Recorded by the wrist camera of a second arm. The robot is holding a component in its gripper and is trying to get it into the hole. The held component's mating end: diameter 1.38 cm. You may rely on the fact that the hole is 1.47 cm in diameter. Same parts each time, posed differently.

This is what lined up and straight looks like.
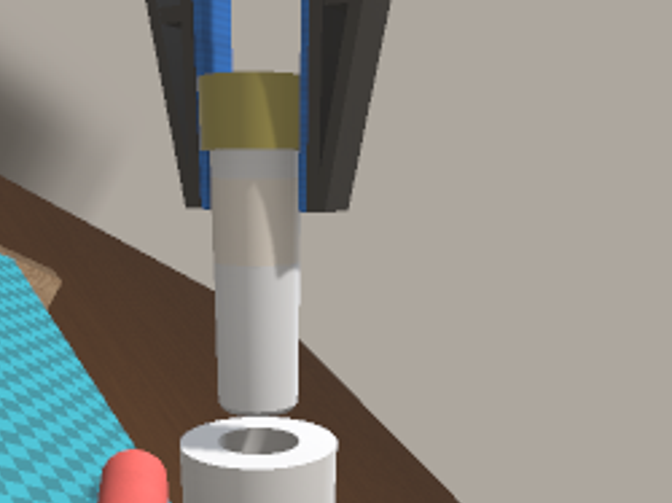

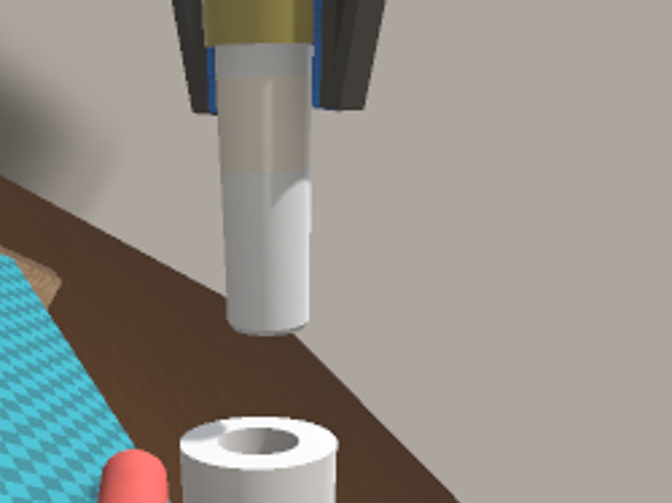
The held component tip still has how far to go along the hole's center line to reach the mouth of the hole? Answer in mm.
19.6 mm

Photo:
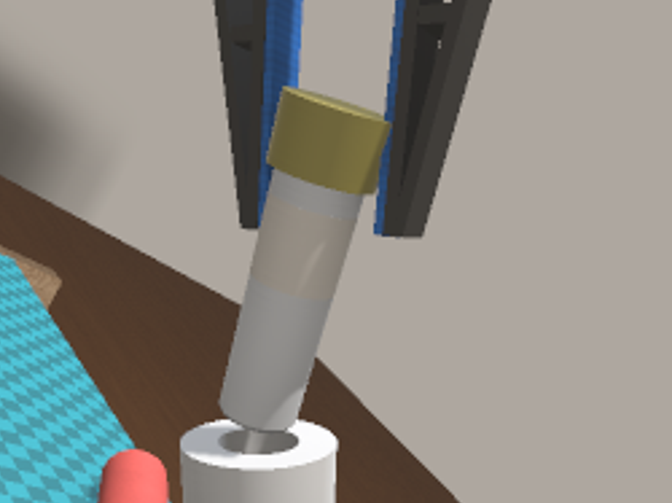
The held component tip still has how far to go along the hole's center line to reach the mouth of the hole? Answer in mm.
4.7 mm

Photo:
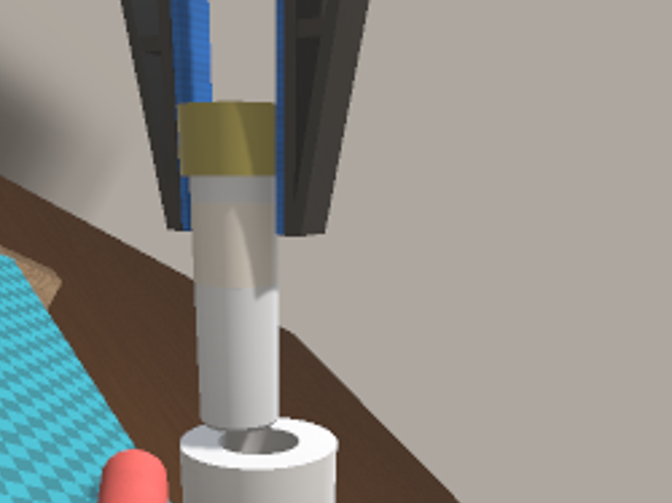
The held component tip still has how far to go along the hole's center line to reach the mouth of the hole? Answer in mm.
3.0 mm
